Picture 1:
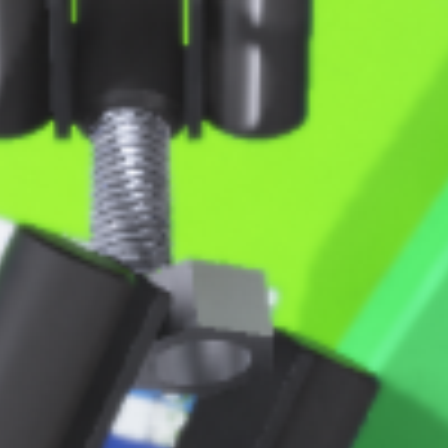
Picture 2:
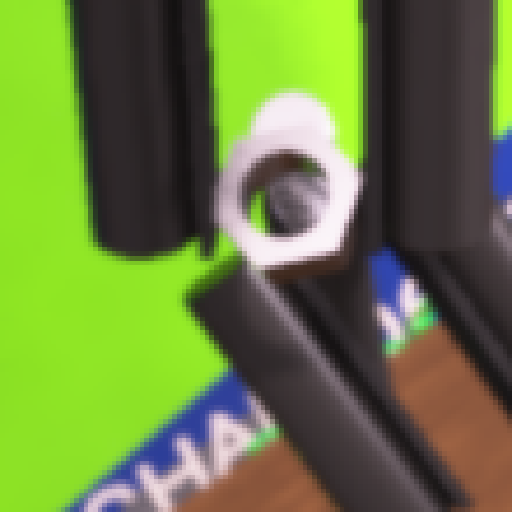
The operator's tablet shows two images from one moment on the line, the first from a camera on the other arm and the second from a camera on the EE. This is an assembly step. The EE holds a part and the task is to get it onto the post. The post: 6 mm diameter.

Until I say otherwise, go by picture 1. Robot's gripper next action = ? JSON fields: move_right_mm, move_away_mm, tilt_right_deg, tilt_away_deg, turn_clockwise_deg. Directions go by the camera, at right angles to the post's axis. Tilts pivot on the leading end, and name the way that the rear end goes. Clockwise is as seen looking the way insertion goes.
{"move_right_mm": -4.1, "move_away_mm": 6.1, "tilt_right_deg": -4, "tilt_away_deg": -1, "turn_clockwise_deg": 0}
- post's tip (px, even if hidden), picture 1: (132, 321)
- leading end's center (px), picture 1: (192, 294)
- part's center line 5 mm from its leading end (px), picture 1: (200, 362)
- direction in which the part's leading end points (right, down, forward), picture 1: [-0.10, -0.88, 0.47]
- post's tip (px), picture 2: (291, 128)
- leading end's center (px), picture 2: (296, 215)
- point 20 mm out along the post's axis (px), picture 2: (261, 10)
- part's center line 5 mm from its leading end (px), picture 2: (285, 194)
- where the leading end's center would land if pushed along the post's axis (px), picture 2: (298, 221)
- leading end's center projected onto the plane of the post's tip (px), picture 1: (192, 277)
